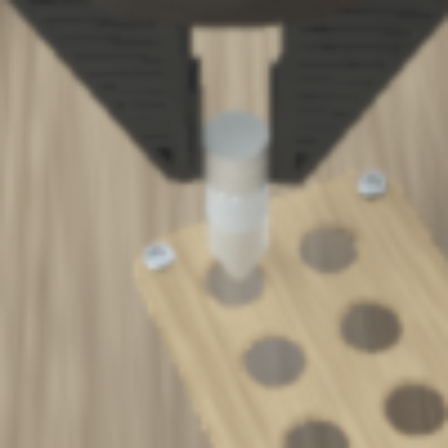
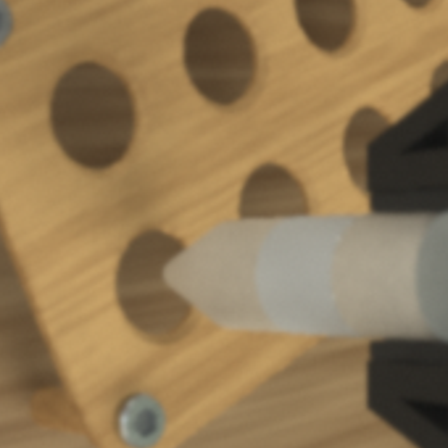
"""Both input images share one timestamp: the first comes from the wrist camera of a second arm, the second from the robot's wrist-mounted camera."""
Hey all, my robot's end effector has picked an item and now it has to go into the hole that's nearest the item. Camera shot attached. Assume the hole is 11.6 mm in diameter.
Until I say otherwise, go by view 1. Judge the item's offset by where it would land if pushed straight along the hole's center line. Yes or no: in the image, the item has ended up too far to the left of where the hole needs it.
No

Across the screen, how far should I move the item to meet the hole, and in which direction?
0.9 mm to the left
